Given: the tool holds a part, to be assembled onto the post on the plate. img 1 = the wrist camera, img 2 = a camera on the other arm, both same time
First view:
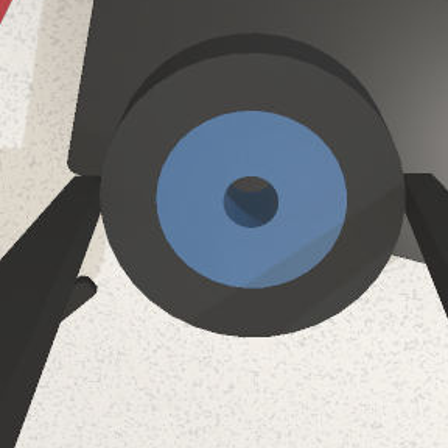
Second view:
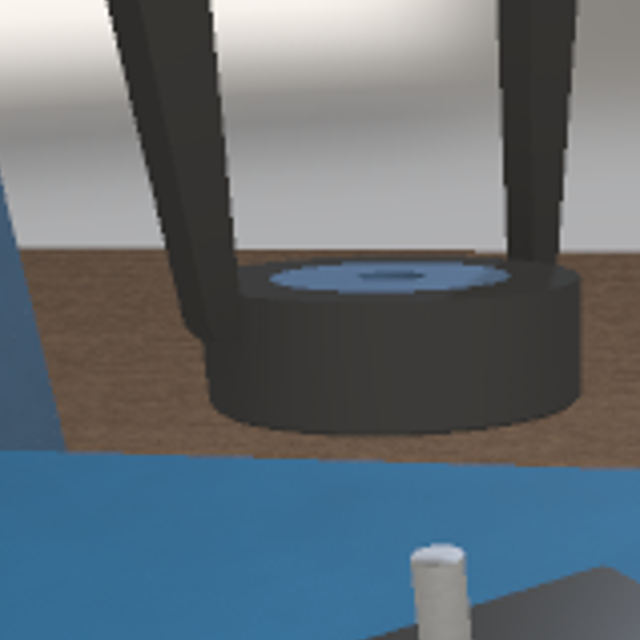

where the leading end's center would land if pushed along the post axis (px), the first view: (261, 124)
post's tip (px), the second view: (437, 555)
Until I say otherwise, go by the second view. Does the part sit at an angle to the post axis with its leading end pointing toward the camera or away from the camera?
toward
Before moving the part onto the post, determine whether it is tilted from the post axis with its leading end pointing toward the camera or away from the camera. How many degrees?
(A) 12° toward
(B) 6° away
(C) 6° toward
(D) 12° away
C
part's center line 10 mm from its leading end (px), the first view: (250, 186)
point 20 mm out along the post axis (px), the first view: (258, 174)
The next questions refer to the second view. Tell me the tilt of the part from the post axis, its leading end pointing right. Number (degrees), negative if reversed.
-3
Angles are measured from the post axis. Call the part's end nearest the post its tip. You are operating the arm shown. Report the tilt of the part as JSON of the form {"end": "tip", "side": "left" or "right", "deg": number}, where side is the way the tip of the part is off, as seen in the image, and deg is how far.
{"end": "tip", "side": "left", "deg": 3}
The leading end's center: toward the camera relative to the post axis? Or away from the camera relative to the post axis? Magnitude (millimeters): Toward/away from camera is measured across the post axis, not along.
2.2 mm away
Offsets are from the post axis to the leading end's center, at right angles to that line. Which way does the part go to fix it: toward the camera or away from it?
Toward the camera, 2.2 mm.
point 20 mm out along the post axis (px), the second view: (424, 435)
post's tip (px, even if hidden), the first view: (266, 140)
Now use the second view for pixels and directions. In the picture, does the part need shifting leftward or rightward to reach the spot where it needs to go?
It needs shifting rightward.
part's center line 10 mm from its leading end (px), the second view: (394, 329)
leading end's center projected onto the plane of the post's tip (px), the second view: (416, 552)
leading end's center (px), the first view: (250, 168)
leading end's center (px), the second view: (398, 397)
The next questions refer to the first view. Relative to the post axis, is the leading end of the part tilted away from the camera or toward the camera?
away
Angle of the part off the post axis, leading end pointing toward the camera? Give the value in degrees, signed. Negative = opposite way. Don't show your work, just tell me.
-4
